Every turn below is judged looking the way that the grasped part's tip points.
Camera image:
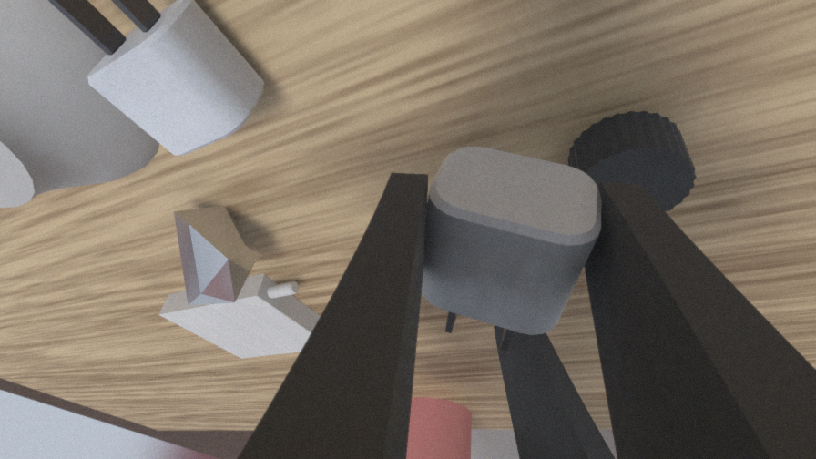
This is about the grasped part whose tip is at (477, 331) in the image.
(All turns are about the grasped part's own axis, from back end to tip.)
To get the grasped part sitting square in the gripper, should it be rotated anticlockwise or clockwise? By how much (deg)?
anticlockwise, 13°
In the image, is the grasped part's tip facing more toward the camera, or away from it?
away
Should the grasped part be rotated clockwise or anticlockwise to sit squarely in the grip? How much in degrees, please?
anticlockwise, 13°
